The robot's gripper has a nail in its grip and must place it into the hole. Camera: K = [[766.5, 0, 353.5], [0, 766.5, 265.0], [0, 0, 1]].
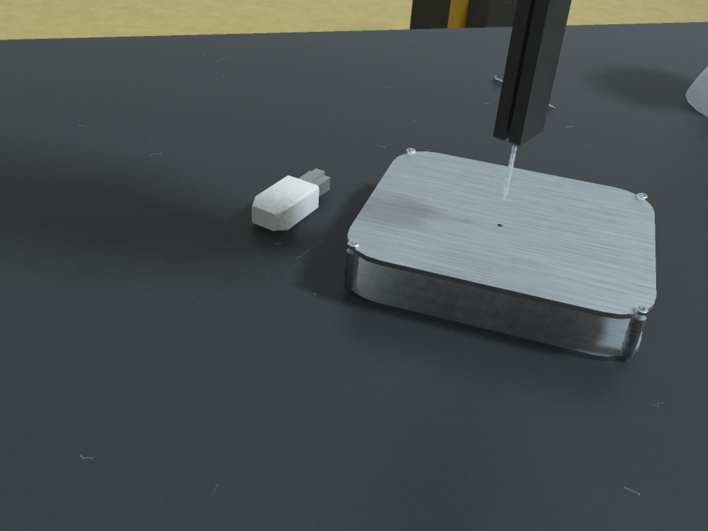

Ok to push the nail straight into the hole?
Yes. It's lined up and straight, so push it straight in.
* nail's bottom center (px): (503, 200)
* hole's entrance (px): (500, 225)
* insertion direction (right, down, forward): [-0.07, 0.83, 0.56]
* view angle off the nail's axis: 62 deg
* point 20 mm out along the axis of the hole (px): (508, 182)
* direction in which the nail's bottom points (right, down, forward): [-0.06, 0.82, 0.56]
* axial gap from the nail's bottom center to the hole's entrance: 11.8 mm
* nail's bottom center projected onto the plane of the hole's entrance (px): (498, 225)
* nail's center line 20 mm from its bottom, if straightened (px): (512, 155)
